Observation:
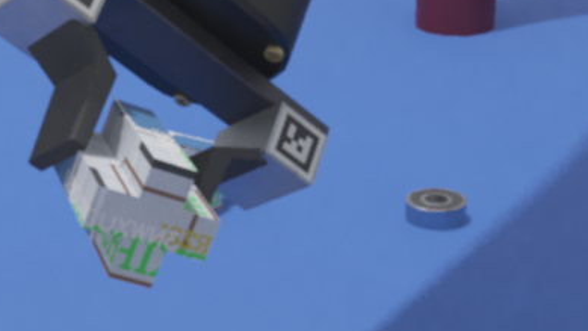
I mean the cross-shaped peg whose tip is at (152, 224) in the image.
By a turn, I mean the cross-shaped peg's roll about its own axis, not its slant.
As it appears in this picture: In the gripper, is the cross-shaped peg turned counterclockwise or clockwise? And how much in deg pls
counterclockwise, 17 degrees
